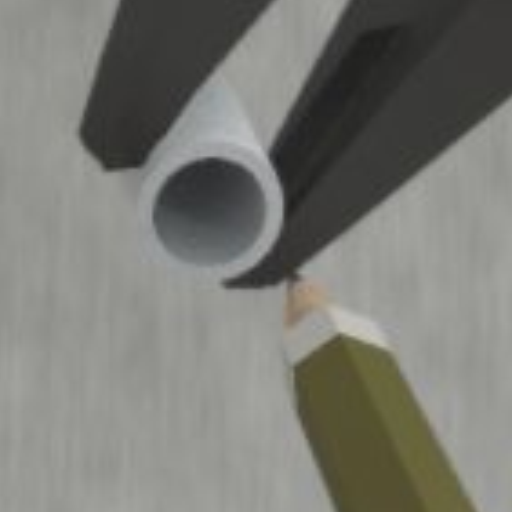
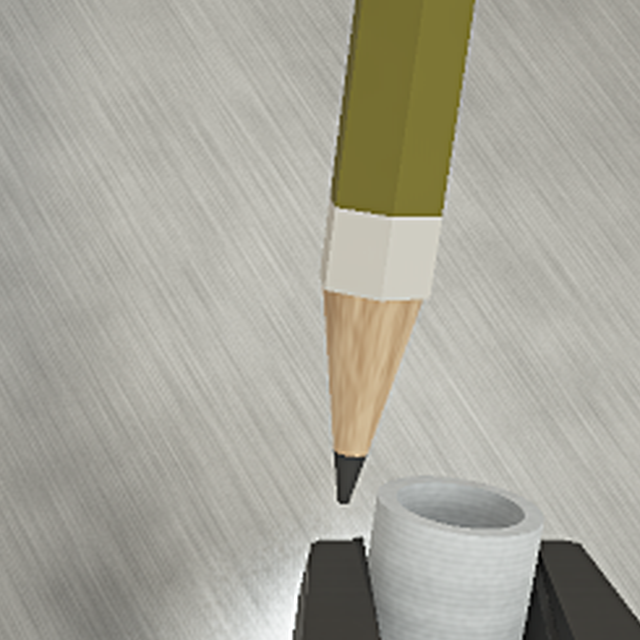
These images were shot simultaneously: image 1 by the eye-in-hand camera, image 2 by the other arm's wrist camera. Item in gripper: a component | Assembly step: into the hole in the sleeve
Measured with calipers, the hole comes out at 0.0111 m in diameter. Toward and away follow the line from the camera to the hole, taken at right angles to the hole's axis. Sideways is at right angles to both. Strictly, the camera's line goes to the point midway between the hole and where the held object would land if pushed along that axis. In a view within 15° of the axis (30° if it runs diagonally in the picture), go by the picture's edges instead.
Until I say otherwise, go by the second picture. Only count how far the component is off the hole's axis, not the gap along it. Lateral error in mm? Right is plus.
-10 mm
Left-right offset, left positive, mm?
10 mm
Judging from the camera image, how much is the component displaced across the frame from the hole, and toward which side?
10 mm toward the left
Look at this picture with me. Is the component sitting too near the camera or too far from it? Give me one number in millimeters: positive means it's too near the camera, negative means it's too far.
+5 mm
